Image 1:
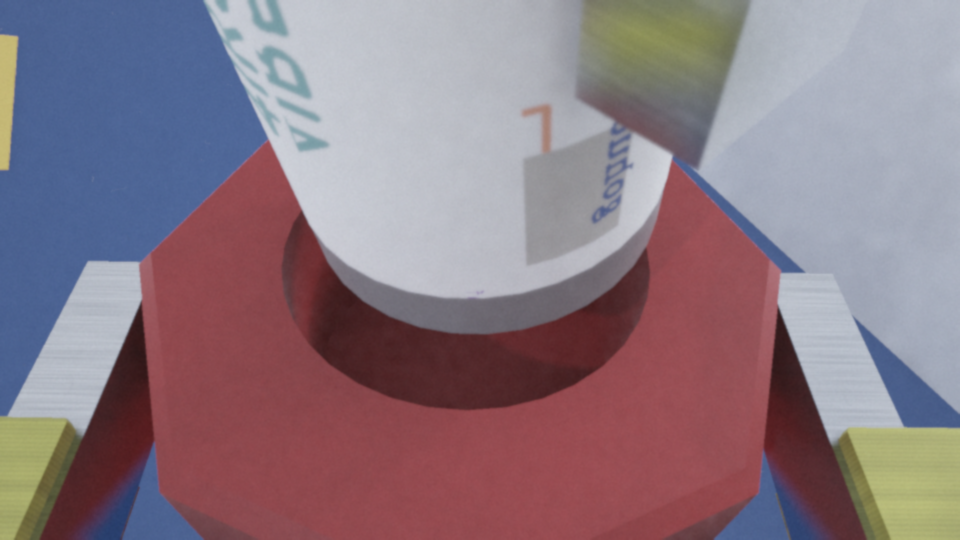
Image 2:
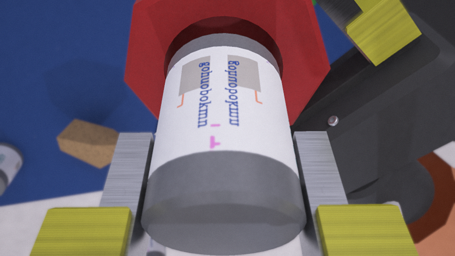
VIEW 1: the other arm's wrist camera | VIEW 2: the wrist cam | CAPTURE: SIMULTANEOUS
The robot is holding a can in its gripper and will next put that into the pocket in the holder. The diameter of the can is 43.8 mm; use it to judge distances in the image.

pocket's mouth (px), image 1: (467, 246)
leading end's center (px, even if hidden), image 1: (484, 196)
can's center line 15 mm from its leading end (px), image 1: (475, 105)
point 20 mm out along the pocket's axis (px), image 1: (469, 126)
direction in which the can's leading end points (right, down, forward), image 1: [0.08, 0.58, 0.81]
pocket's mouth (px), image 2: (223, 74)
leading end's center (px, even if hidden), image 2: (223, 78)
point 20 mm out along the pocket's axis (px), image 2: (223, 104)
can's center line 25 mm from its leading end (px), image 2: (223, 127)
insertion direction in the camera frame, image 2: [-0.01, -0.68, 0.73]
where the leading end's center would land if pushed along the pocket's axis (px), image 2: (223, 68)
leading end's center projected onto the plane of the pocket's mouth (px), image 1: (483, 236)
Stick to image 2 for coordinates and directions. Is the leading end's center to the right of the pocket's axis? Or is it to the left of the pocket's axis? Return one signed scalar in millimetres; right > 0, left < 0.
0
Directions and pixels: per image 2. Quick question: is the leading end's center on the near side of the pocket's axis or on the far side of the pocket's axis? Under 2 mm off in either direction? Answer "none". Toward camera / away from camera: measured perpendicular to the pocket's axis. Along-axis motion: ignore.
near side
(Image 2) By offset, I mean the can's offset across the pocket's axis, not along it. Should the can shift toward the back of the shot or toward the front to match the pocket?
Toward the back
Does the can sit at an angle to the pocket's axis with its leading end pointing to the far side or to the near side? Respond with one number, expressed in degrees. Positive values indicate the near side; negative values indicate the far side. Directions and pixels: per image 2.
+8
